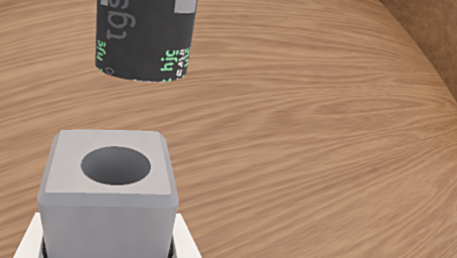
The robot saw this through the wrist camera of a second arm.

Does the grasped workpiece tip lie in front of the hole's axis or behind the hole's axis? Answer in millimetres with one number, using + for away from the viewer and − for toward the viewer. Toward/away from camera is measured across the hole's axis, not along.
-7.6

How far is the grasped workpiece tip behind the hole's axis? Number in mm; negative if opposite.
-7.6

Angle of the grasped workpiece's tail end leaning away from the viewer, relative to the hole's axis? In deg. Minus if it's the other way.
-0.6

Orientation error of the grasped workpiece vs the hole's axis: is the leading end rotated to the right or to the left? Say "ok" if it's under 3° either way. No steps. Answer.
ok

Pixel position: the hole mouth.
(115, 164)

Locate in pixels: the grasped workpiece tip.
(141, 67)

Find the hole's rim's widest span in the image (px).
70

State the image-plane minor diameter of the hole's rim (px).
39

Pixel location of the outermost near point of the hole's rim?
(114, 185)

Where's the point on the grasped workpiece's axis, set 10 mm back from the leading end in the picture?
(145, 20)

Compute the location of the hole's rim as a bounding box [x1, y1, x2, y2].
[80, 146, 150, 185]

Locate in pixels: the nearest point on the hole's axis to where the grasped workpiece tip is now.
(119, 56)

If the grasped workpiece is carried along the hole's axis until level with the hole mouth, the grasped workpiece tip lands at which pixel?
(133, 182)
